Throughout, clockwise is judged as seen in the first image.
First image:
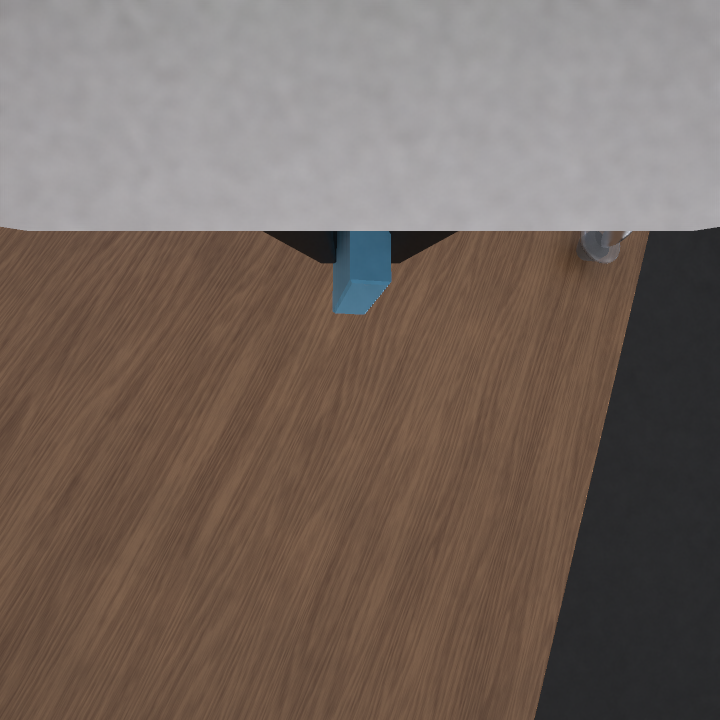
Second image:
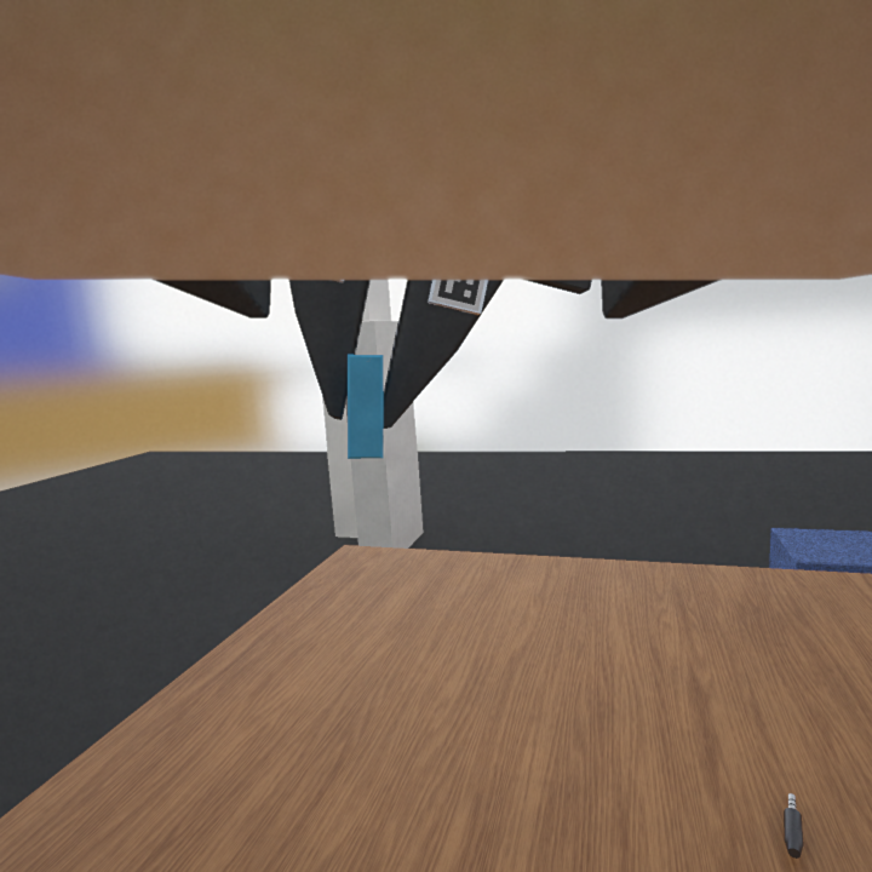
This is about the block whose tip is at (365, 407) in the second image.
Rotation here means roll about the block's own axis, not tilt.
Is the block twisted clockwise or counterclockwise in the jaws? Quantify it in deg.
11° clockwise

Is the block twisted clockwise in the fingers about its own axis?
Yes

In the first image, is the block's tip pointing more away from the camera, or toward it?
Away
